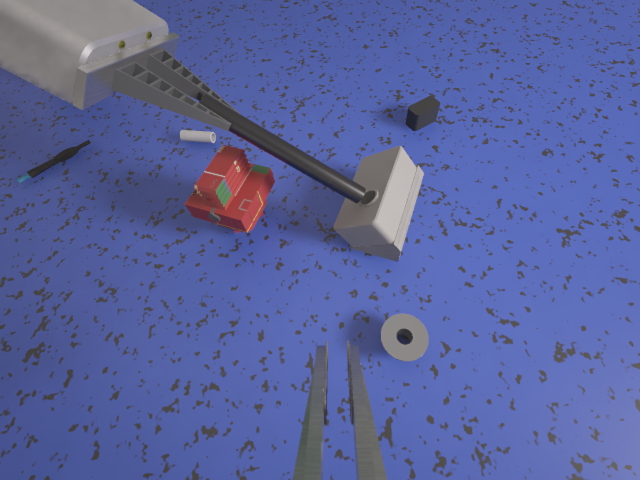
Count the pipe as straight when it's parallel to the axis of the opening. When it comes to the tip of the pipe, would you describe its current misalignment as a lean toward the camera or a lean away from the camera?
Toward

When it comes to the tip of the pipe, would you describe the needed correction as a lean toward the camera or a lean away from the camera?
Away

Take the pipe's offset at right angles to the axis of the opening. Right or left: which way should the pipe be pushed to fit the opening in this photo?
It should be pushed to the right.

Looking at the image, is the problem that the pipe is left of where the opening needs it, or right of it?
It's left of it.

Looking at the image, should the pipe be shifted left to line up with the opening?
No

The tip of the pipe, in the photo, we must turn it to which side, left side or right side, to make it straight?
left
